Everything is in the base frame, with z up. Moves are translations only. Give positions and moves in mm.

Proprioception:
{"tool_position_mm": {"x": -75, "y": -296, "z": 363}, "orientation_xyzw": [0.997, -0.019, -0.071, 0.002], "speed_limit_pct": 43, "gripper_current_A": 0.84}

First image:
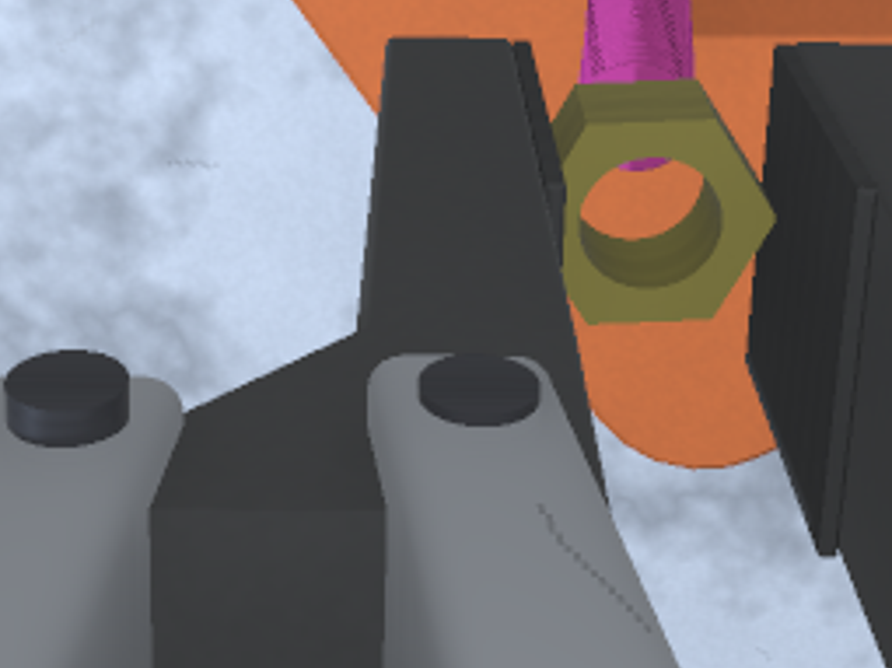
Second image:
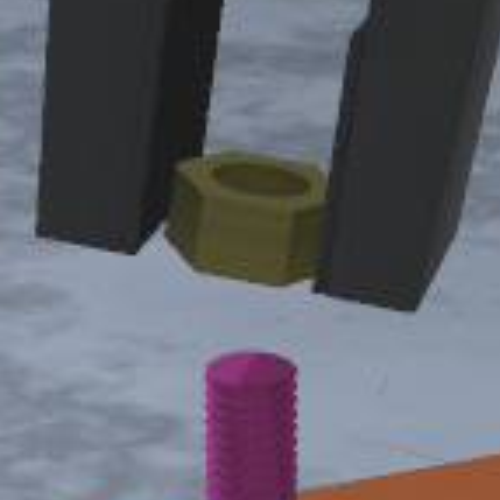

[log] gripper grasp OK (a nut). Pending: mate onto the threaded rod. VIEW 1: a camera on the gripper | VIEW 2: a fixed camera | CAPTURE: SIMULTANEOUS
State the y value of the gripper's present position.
-296
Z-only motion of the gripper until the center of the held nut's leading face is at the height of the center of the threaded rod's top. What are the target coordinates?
{"x": -75, "y": -296, "z": 353}
